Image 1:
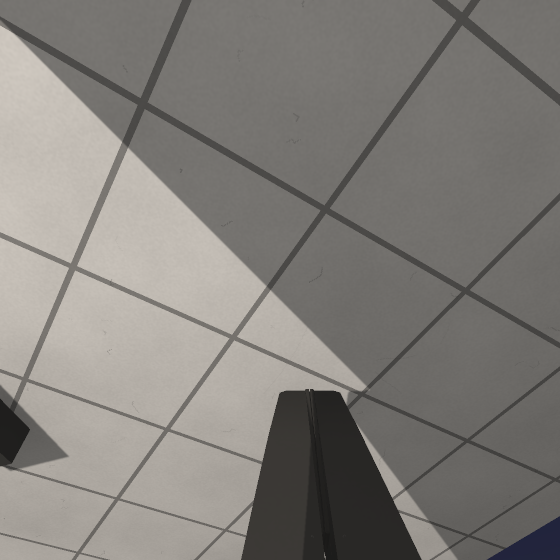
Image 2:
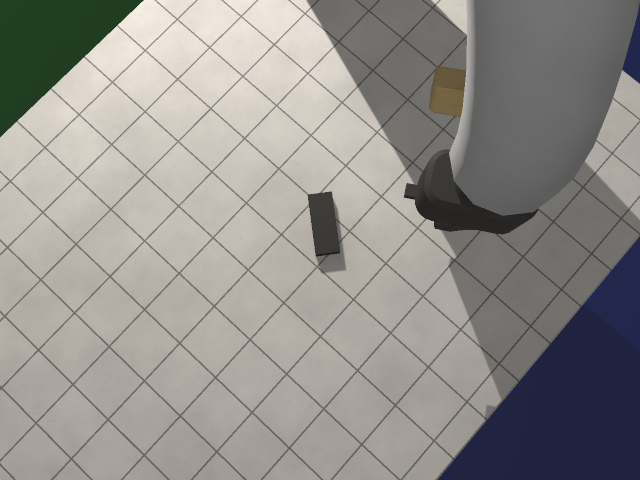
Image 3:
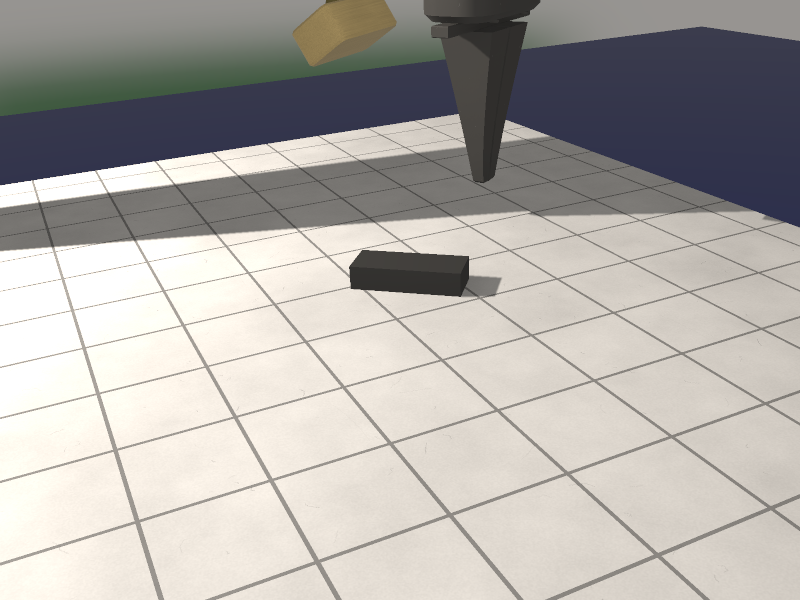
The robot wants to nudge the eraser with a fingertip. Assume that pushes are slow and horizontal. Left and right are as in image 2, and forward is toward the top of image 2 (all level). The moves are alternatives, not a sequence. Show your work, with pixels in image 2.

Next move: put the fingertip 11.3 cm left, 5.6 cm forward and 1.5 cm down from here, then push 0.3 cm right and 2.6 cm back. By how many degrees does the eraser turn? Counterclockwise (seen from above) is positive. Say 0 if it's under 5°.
Center of mass: [323, 224]
Path: [316, 170] to [319, 198]
The line of the push goes through the center of mass.
That leaves almost no lever to turn it.
Answer: 0

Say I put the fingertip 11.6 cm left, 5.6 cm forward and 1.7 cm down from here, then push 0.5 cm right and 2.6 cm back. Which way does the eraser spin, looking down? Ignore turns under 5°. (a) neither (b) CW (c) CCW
Center of mass: [323, 224]
Path: [312, 171] to [318, 198]
The line of the push goes through the center of mass.
That leaves almost no lever to turn it.
Answer: a
